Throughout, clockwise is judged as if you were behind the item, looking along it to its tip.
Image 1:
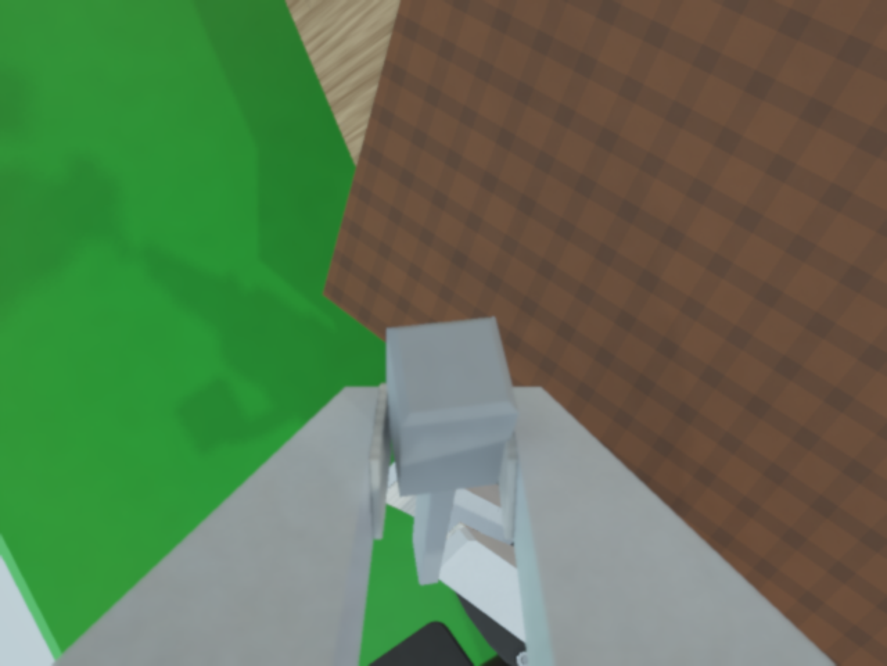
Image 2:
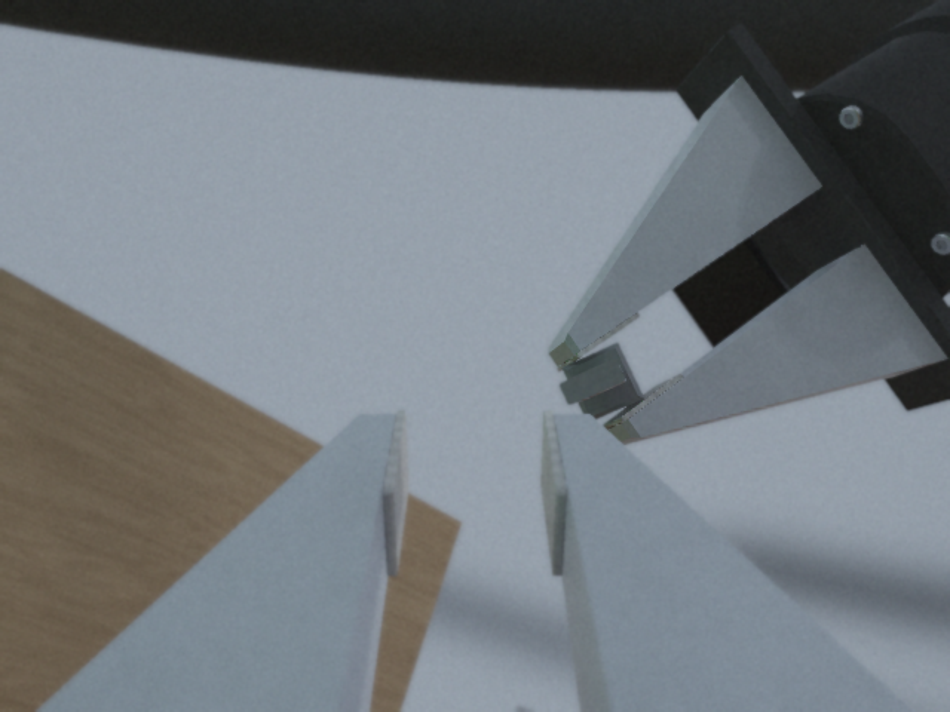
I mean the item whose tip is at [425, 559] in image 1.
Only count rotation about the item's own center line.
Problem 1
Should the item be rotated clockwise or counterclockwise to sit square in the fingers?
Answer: clockwise
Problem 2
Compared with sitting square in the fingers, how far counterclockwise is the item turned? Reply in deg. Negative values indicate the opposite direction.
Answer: 10
